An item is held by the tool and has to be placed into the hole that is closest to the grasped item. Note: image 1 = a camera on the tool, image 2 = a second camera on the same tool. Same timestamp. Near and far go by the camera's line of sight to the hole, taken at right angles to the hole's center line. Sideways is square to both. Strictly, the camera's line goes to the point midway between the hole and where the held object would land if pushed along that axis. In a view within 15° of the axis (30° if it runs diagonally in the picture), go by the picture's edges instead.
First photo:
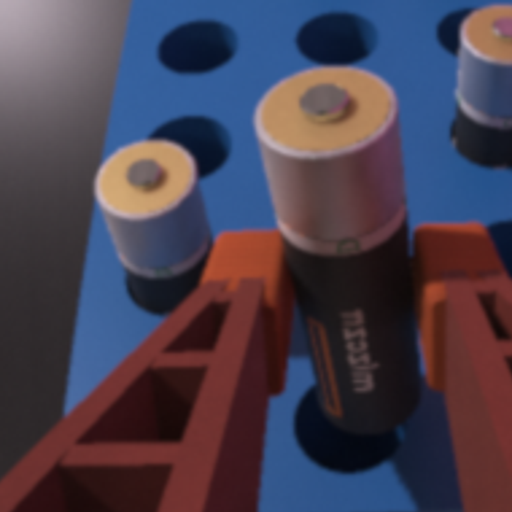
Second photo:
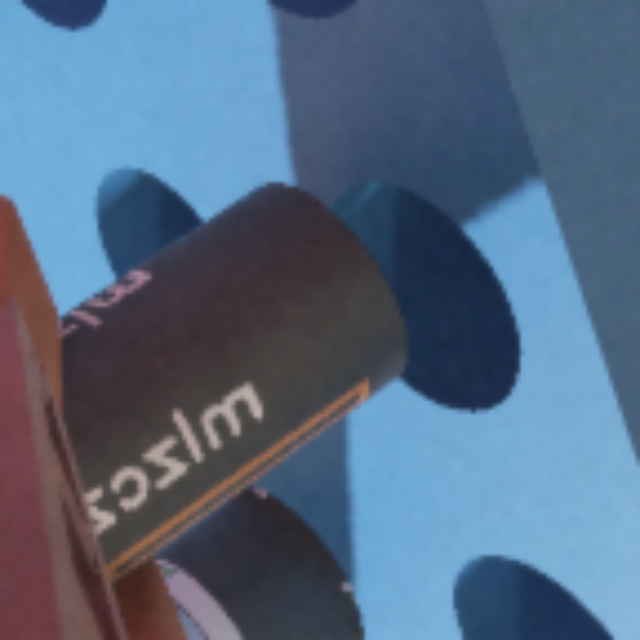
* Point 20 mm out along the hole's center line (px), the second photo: (176,463)
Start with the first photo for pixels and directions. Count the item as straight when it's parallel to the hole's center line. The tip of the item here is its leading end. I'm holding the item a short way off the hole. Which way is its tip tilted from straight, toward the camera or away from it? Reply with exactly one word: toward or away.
toward
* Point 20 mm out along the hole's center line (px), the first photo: (344,349)
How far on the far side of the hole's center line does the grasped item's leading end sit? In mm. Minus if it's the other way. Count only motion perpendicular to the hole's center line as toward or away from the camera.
2.6
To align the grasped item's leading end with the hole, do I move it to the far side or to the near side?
Near side
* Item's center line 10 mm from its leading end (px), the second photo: (204,366)
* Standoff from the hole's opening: 3.9 mm
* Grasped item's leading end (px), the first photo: (370,391)
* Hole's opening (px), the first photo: (349,422)
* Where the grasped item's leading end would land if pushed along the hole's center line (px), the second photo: (374,250)
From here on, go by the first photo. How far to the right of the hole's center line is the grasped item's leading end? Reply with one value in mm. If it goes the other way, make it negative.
3.1
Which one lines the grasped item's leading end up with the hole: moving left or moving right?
Left
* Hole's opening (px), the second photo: (418,298)
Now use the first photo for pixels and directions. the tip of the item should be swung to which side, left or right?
left
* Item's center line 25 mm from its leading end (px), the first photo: (351,272)
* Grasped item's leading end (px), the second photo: (330,279)
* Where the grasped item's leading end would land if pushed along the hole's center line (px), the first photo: (370,404)
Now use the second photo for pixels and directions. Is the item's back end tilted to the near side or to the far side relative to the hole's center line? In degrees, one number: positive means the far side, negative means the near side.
8
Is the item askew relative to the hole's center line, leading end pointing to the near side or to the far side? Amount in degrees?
Near side, 8°
